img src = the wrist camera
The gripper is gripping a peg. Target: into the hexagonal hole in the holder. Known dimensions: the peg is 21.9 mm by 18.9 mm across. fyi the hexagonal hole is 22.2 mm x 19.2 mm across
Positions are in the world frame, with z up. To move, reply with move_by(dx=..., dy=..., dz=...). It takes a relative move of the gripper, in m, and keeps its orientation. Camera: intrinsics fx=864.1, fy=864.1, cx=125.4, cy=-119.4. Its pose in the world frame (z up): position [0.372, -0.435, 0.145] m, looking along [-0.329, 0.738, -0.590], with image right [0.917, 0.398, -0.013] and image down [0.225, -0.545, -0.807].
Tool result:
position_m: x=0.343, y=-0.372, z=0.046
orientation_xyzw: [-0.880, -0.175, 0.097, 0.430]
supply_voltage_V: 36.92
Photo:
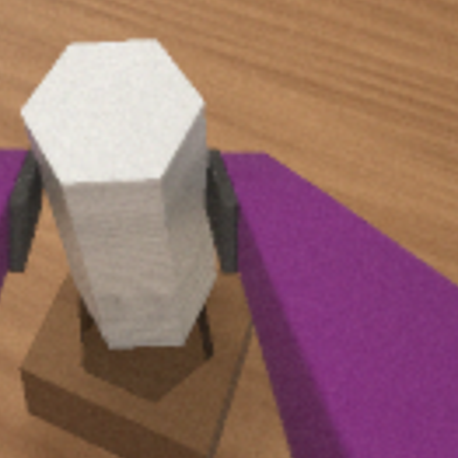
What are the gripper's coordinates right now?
x=0.343, y=-0.372, z=0.046
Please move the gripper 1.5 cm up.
move_by(dx=0.000, dy=0.000, dz=0.015)
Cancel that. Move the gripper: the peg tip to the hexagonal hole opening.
move_by(dx=0.002, dy=-0.006, dz=-0.002)
